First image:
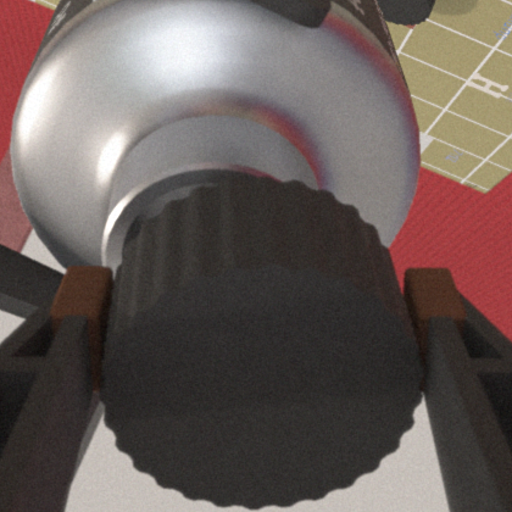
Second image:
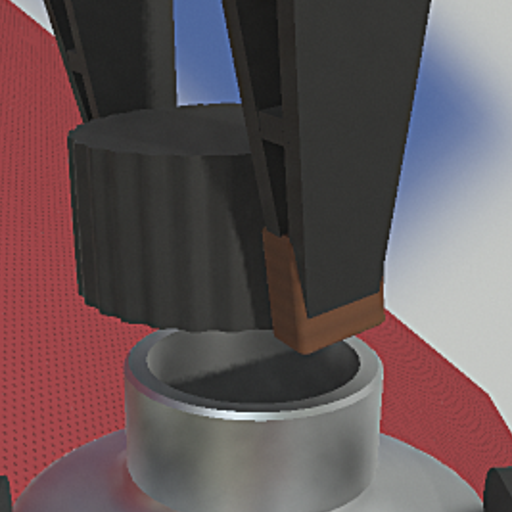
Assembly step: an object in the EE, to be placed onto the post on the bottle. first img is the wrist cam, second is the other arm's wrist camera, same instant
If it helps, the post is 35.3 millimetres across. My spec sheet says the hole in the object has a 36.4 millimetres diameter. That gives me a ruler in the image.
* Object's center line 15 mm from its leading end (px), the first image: [260, 366]

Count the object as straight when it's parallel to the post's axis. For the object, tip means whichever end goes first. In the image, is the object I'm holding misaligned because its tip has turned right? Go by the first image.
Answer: No

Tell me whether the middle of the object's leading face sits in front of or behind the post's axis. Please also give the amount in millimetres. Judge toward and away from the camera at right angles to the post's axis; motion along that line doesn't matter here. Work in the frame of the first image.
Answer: 0.2 mm in front

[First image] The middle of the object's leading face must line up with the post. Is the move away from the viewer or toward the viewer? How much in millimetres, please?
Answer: 0.2 mm away
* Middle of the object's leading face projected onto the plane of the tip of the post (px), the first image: [254, 260]
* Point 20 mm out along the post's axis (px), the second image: [256, 214]

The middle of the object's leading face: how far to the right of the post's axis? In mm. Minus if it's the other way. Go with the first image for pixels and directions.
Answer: 6.3

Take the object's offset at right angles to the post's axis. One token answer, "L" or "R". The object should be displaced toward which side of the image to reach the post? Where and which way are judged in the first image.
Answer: L
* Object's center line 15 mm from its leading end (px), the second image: [227, 170]

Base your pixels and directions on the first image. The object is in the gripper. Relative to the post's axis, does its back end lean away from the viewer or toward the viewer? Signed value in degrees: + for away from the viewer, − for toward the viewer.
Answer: -2

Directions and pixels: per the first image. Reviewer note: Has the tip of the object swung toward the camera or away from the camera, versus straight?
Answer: The tip has swung 2° away from the camera.
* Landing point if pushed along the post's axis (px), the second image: [229, 342]
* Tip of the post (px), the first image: [214, 261]
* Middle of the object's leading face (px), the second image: [230, 277]
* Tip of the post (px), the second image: [253, 357]
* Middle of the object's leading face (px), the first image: [255, 299]
